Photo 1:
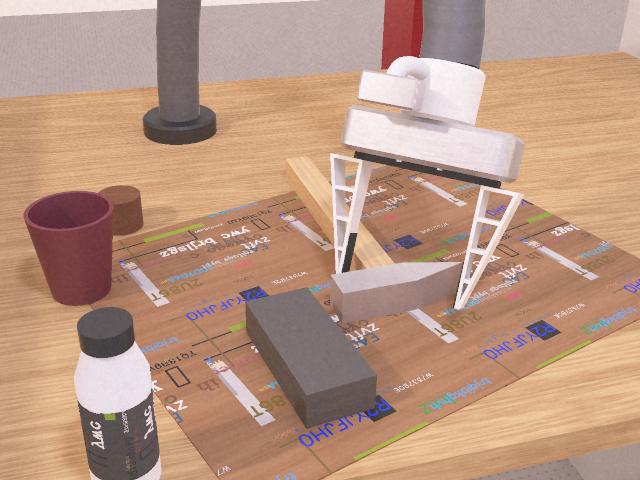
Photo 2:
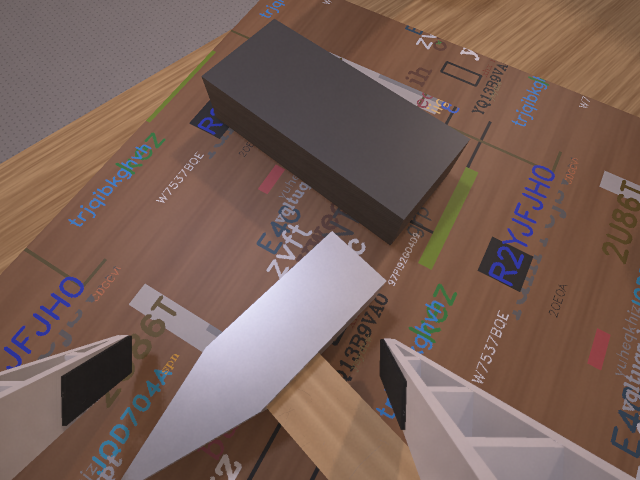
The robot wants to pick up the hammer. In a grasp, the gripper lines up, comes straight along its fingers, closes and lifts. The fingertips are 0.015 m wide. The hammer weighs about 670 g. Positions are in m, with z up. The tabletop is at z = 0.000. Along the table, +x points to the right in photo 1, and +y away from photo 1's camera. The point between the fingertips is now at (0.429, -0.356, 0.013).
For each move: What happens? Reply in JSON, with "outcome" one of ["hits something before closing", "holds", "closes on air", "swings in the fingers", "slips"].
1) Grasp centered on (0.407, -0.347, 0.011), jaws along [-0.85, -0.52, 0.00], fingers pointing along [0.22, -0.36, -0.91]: {"outcome": "holds"}
